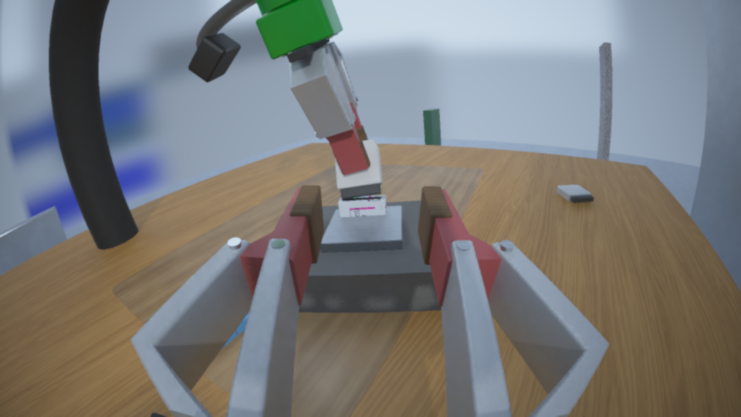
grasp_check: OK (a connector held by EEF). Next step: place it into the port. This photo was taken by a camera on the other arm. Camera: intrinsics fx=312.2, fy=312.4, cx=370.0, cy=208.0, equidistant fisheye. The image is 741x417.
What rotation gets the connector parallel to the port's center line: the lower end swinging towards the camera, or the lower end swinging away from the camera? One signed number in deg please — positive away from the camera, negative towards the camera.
32
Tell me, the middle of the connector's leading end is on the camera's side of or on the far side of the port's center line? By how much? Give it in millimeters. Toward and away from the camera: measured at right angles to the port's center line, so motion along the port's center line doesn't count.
Hard to tell from this view: probably between 15.0 mm to the camera's side and 4.0 mm to the camera's side. I'd look again from closer, or from another side.
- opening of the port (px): (362, 198)
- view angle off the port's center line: 70°
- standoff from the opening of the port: 5.3 mm
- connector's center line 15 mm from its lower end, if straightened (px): (359, 178)
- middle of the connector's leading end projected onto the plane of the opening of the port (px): (361, 201)
